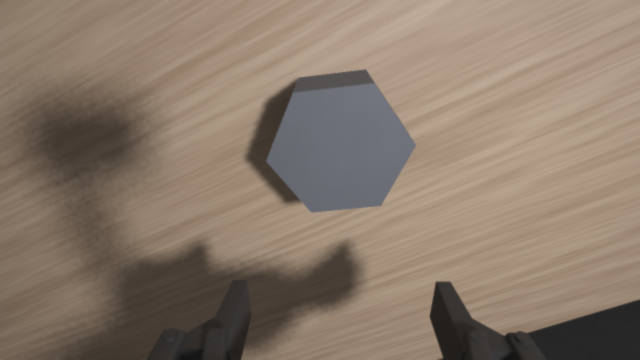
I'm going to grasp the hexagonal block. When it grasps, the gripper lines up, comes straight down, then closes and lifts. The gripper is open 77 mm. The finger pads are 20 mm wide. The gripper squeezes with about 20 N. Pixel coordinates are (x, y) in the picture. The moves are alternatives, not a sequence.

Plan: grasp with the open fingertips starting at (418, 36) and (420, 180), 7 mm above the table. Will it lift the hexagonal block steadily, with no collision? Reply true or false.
false

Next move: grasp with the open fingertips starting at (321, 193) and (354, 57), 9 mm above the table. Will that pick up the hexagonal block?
Yes

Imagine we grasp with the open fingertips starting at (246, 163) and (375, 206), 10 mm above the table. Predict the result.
It slips out as the fingers close.
